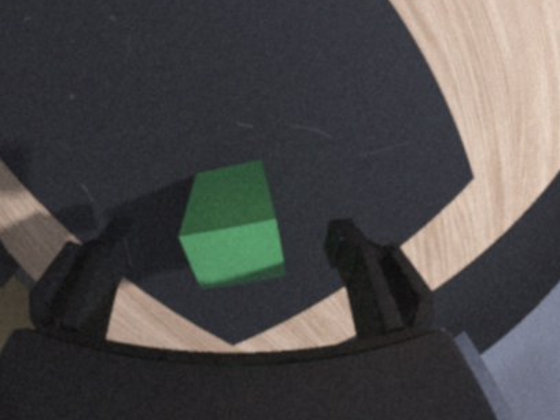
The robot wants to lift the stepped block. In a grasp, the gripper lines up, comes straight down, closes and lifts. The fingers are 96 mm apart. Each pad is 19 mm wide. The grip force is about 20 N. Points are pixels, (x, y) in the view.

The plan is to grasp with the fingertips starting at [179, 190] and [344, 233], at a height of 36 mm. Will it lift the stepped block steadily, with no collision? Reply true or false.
true
